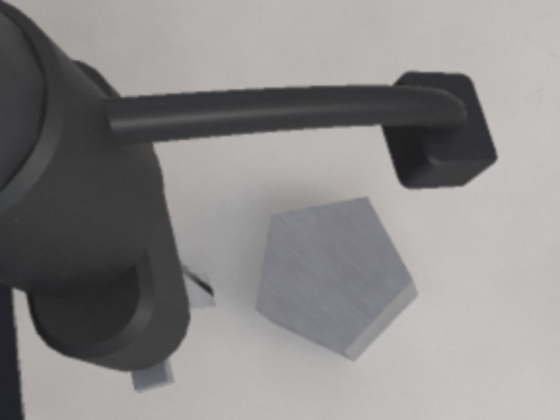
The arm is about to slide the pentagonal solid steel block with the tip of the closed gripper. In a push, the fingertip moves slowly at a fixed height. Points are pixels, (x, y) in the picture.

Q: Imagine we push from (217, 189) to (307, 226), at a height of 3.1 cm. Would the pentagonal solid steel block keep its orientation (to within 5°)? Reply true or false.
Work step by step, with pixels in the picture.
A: In the picture, it goes mostly right.
The center of mass is at (335, 278). Projected to the push's height, it's at (332, 272).
The push's line passes above the center of mass.
Pushing right, above the center of mass, turns it clockwise.
Answer: false
